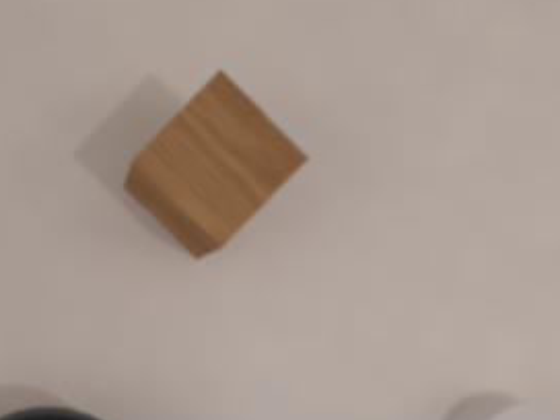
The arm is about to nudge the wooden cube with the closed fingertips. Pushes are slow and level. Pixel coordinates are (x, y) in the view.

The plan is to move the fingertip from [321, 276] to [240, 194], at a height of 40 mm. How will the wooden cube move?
It slides along with almost no turn.
